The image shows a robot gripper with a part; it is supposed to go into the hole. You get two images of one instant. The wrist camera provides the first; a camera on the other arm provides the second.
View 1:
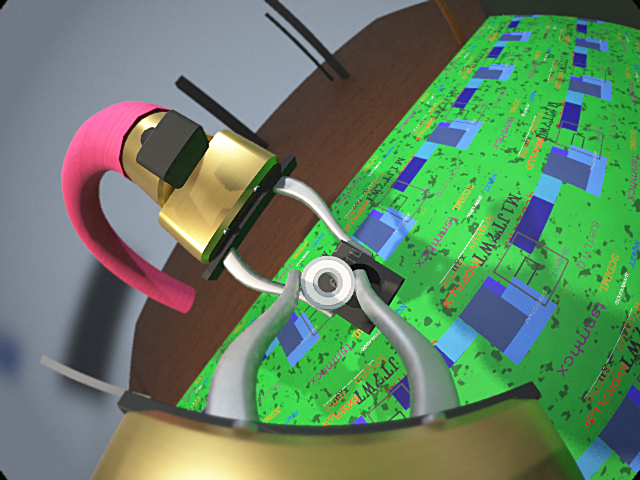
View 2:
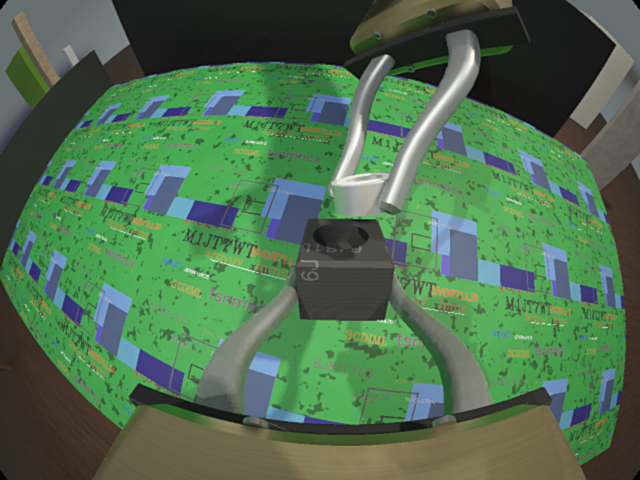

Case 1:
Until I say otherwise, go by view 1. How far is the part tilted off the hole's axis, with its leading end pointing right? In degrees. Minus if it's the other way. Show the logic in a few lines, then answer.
Leading end at (326, 285)
10 mm back along its center line: (328, 282)
If it were straight, that would be at (324, 284)
The difference has a component of 3.8 px right
At about 2.17 px/mm, that's 3.8 / 2.17 = 1.8 mm
Its rear end leans asin(1.8 / 10) = 10° that way, so its leading end points left
Answer: -10
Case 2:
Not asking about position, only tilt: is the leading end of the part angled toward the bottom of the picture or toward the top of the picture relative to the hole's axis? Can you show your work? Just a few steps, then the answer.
Leading end at (326, 285)
10 mm back along its center line: (328, 282)
If it were straight, that would be at (324, 284)
The difference has a component of 2.0 px toward the top of the picture
At about 2.17 px/mm, that's 2.0 / 2.17 = 0.9 mm
Its rear end leans asin(0.9 / 10) = 5° that way, so its leading end points toward the bottom of the picture
Answer: Down
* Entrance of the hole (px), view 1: (359, 285)
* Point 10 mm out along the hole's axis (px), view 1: (359, 284)
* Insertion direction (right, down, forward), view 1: [0.14, 0.23, 0.96]
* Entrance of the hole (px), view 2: (340, 234)
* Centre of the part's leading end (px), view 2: (368, 205)
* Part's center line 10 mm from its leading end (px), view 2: (364, 180)
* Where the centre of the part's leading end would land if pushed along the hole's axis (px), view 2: (364, 249)
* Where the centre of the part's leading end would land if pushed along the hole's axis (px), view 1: (330, 287)
